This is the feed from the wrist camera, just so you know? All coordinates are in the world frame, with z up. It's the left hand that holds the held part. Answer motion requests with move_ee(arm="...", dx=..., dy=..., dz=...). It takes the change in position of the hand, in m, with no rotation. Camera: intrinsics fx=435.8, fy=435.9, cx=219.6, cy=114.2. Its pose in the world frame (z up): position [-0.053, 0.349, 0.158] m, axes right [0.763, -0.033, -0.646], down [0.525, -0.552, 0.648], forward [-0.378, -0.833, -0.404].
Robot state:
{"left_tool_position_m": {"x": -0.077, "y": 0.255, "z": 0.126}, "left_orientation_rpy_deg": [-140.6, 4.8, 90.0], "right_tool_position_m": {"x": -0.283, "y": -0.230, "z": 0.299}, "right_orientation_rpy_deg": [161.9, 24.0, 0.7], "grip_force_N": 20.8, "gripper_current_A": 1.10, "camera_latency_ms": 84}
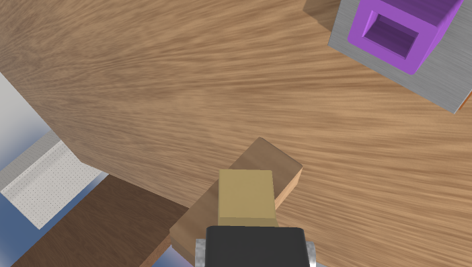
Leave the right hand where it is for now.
move_ee(arm="right", dx=0.000, dy=0.000, dz=0.000)

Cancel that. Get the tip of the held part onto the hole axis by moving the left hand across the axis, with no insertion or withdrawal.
move_ee(arm="left", dx=-0.001, dy=0.000, dz=0.000)
